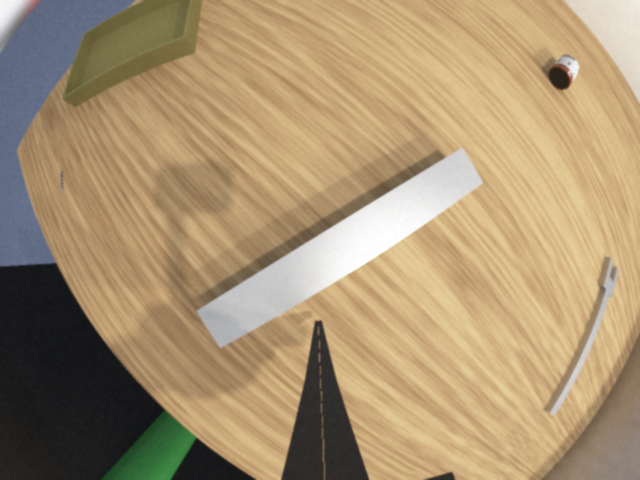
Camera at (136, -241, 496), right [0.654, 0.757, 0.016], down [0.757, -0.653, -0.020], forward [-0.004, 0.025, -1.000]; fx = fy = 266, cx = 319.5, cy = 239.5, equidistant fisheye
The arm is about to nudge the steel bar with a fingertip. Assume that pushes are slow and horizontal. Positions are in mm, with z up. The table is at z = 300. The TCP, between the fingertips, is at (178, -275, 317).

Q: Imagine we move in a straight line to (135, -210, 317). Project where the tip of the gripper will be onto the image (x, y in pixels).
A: (348, 214)

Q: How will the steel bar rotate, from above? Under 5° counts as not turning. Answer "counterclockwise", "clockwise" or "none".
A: clockwise

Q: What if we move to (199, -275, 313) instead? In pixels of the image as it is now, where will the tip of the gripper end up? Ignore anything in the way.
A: (337, 340)

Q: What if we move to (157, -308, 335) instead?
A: (257, 337)
